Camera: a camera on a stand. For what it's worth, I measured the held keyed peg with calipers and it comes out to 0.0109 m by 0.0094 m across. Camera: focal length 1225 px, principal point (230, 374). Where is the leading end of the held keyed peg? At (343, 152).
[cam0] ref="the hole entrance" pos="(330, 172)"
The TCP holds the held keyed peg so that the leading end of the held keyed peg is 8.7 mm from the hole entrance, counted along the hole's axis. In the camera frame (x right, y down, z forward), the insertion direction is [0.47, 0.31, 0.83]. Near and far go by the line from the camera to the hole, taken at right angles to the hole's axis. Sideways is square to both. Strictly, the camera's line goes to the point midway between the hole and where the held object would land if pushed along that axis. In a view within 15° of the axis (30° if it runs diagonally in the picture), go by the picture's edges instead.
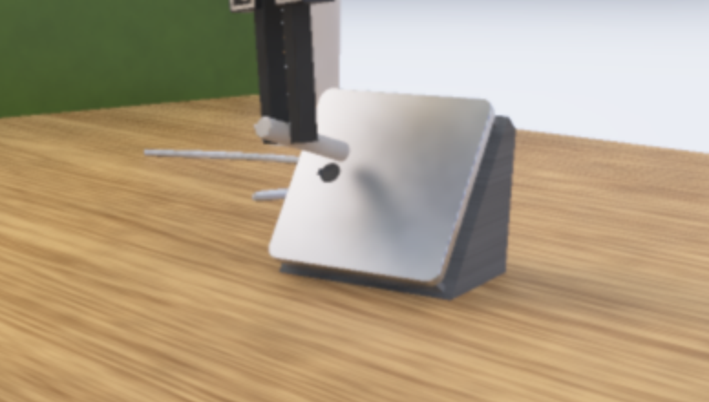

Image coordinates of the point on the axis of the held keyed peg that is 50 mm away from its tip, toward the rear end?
(266, 128)

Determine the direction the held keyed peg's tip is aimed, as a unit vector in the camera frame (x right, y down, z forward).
[0.73, 0.08, 0.68]

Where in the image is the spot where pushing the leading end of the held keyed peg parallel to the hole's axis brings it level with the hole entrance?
(350, 160)

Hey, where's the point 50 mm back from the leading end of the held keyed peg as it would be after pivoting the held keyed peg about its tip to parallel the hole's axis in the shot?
(297, 98)

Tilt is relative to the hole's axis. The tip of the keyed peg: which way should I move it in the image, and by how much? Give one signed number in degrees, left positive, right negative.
22°

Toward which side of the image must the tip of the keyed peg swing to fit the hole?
Left

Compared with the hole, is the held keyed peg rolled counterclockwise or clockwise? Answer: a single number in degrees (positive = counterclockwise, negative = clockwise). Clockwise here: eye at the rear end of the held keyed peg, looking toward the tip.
-3
